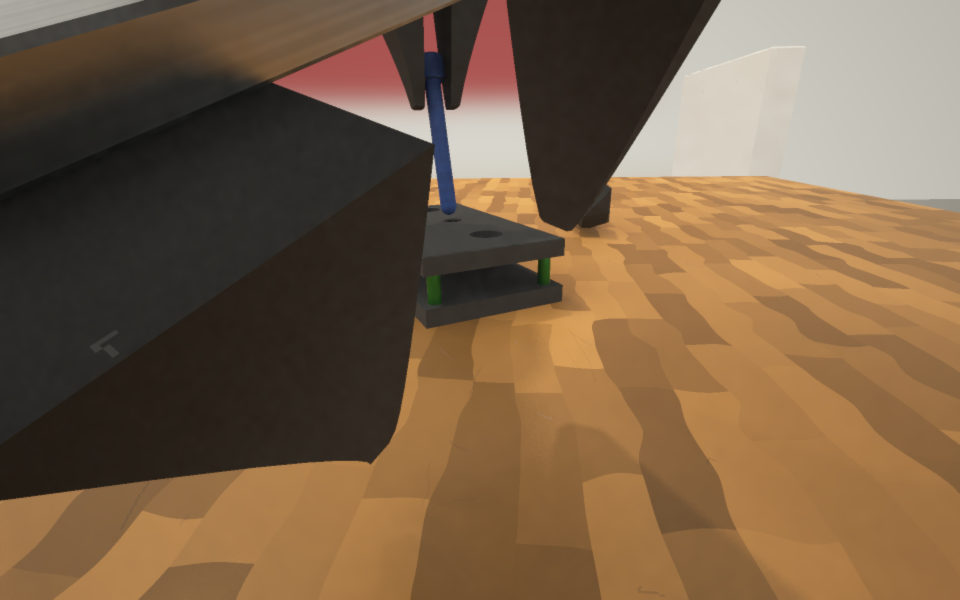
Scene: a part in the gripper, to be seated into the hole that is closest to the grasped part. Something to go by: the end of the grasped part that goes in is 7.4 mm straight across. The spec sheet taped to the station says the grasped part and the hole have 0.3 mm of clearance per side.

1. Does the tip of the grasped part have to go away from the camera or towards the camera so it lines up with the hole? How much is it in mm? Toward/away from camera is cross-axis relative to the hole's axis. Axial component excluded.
Hard to tell from this view: probably between 1 mm towards and 10 mm away. A closer look or another angle would help.

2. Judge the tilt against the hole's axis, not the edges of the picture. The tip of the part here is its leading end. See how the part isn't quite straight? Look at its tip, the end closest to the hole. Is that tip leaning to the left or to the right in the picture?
Right

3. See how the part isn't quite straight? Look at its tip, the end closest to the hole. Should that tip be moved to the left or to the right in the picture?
Left

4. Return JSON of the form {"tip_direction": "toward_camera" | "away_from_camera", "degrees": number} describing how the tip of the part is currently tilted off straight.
{"tip_direction": "toward_camera", "degrees": 16.0}

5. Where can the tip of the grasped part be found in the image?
(449, 214)

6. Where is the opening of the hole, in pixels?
(452, 220)

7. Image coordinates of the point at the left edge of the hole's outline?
(444, 220)

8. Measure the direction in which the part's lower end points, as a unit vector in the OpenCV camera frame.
[0.13, 0.99, 0.08]

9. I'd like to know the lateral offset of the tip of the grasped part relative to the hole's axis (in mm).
1 mm
